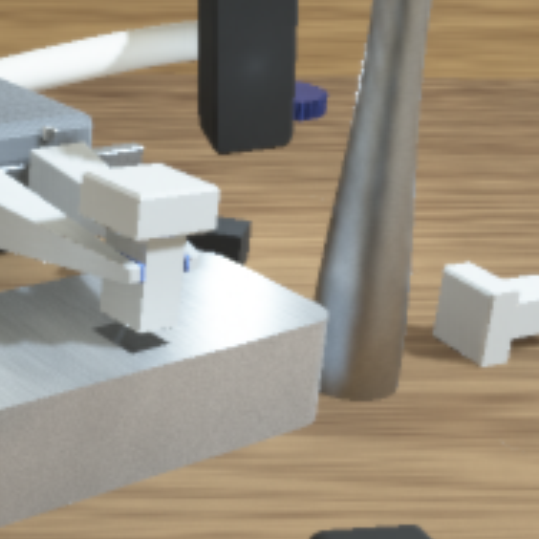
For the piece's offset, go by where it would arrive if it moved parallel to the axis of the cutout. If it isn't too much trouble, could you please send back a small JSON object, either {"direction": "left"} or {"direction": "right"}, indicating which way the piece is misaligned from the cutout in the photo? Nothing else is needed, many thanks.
{"direction": "right"}
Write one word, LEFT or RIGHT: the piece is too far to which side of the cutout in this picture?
RIGHT
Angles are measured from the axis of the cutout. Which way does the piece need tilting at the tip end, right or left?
Right
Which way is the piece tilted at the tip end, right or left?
Left
